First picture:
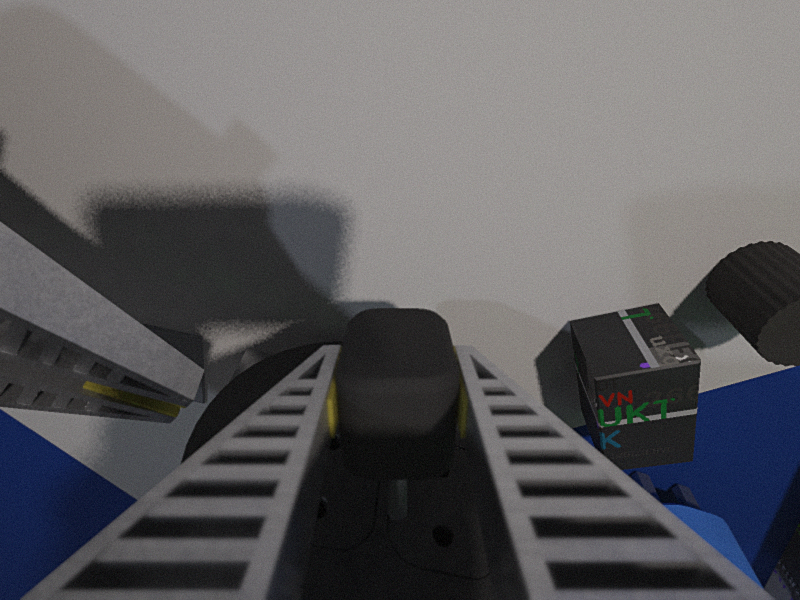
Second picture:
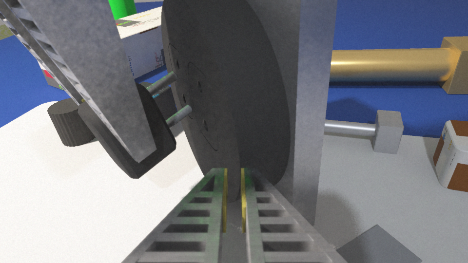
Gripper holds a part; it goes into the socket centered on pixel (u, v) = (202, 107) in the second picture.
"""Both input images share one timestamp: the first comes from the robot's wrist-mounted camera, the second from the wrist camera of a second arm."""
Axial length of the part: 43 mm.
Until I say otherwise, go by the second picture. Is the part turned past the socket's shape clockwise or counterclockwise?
counterclockwise
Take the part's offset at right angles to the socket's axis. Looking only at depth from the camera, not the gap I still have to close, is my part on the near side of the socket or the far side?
It's on the far side.
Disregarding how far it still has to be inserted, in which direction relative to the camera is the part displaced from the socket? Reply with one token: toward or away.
away
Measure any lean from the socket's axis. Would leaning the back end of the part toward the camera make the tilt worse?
Yes
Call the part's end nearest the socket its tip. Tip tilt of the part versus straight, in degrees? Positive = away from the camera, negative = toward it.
+10.5°
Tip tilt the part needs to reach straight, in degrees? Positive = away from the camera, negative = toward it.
-10.5°
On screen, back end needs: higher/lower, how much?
Higher, 18.8°
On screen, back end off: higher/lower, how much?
Lower, 18.8°
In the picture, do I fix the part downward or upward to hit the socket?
Fix it downward in the picture.
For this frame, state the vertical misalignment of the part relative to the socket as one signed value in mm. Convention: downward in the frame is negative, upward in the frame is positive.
+8.9 mm
